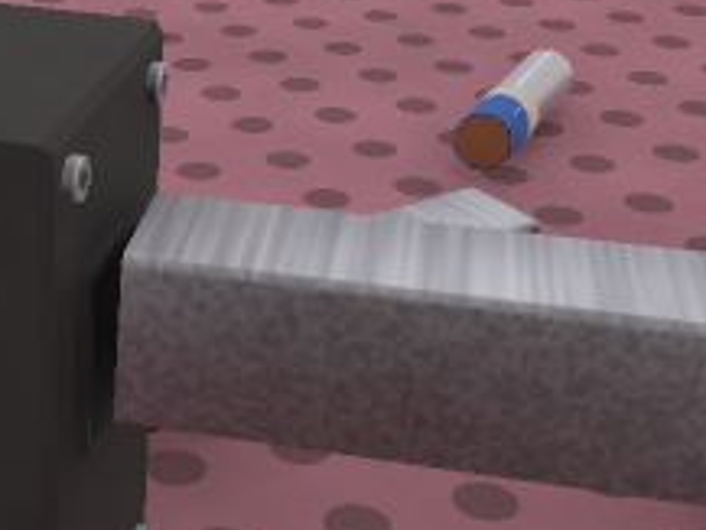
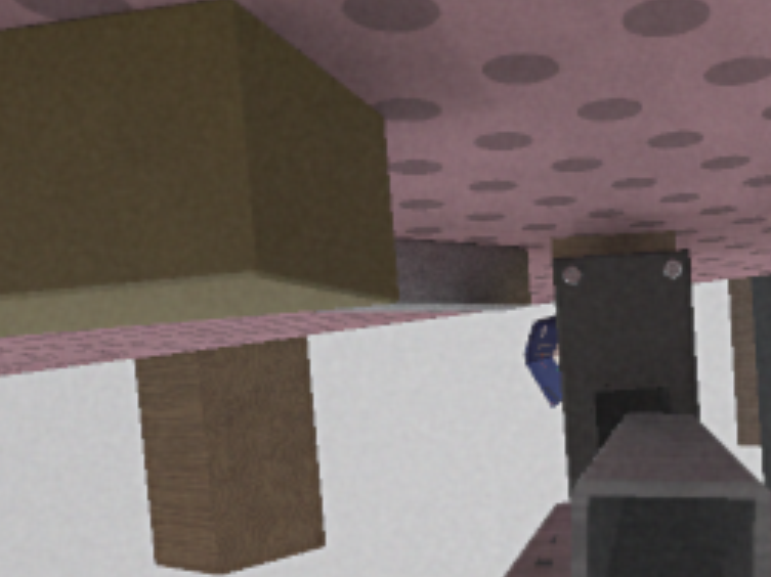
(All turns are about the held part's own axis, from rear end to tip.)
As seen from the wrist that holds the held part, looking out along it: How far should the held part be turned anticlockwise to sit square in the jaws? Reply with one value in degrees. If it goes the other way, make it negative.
4
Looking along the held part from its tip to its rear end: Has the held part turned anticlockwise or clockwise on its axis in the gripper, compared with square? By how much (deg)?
Anticlockwise, 4°
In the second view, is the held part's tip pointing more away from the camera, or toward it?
Away
